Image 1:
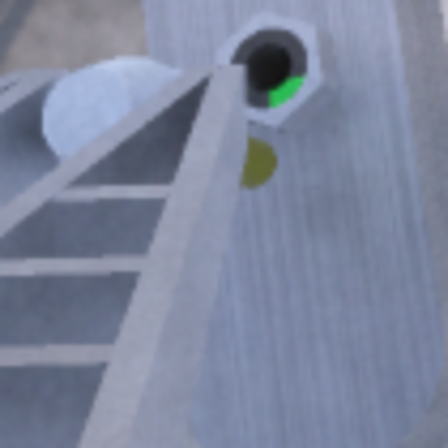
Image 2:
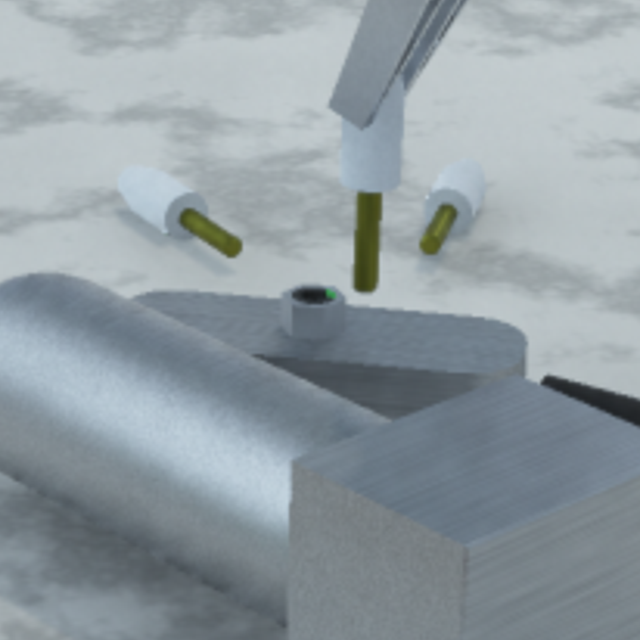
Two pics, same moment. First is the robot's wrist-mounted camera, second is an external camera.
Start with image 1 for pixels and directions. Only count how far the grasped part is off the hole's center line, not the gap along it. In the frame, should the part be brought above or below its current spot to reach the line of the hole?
Above
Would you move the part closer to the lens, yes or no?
No
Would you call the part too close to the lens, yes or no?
Yes
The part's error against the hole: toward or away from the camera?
Toward
